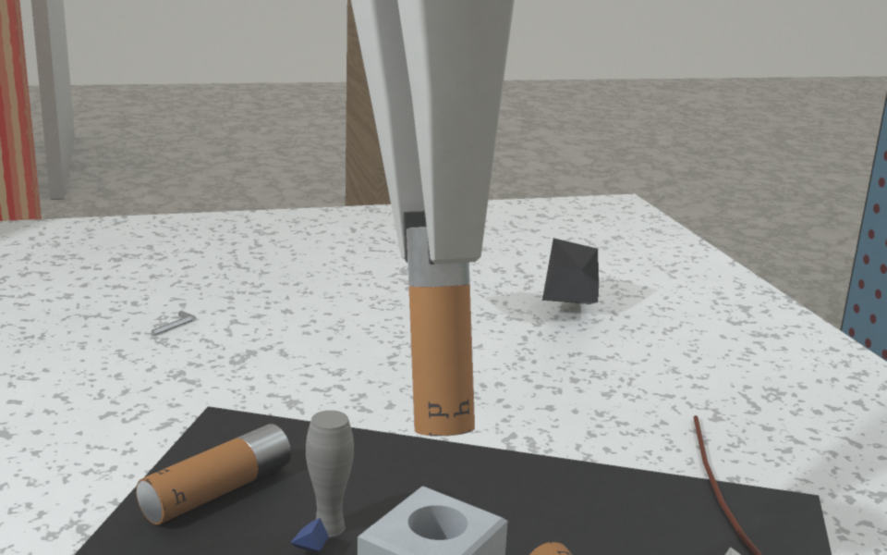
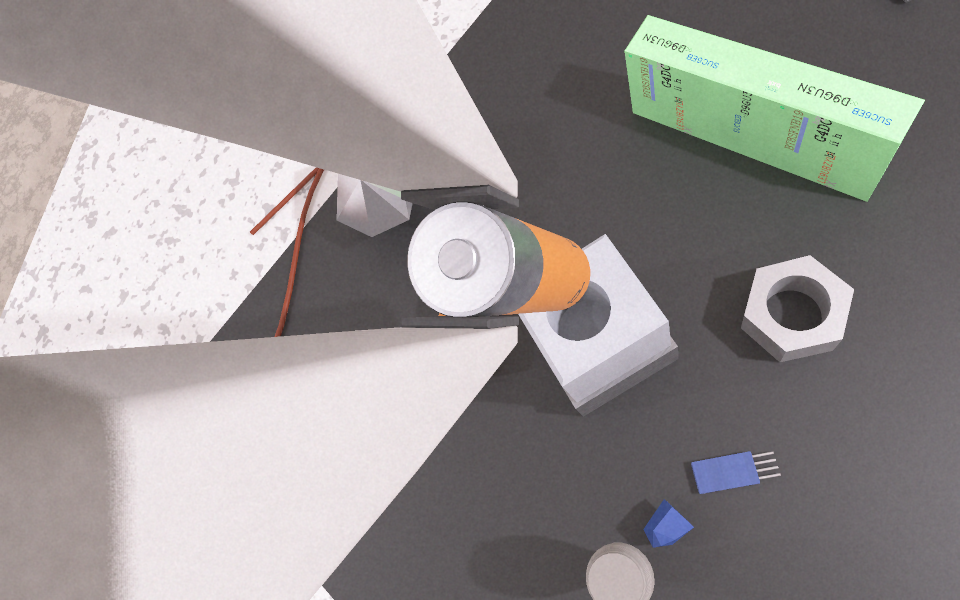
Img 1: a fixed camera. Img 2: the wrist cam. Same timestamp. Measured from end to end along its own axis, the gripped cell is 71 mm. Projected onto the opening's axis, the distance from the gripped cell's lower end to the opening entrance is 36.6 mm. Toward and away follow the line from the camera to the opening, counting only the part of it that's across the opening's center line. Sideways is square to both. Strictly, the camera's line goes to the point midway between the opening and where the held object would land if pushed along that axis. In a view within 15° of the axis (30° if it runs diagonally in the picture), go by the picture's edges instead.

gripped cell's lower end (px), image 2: (553, 273)

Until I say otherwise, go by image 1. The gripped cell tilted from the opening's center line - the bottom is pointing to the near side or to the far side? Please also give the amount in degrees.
near side, 18°

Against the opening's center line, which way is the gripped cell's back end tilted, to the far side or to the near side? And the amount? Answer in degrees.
far side, 18°

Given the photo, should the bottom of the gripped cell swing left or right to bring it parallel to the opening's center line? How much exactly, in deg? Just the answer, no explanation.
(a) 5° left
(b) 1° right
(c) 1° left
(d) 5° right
a

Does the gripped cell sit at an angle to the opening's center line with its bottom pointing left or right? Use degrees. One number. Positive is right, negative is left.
+5

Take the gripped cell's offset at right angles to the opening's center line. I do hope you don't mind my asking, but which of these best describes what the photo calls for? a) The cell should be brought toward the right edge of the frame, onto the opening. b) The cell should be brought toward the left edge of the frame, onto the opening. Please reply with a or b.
b

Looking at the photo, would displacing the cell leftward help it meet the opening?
Yes
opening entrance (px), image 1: (437, 522)
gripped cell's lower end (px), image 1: (444, 430)
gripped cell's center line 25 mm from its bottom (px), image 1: (442, 358)
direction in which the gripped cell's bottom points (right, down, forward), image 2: [0.35, 0.00, 0.94]
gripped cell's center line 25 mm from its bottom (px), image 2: (528, 269)
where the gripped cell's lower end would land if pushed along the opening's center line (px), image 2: (574, 311)

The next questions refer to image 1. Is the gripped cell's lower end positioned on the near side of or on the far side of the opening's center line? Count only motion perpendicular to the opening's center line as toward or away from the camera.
far side

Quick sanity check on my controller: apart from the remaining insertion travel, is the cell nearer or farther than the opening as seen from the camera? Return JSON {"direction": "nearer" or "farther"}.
{"direction": "farther"}
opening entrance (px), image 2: (578, 309)
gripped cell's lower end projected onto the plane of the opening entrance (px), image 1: (440, 520)

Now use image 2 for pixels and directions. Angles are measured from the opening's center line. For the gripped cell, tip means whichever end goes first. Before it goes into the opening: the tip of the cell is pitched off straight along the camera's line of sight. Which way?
Away from the lens

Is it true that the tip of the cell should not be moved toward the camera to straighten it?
No
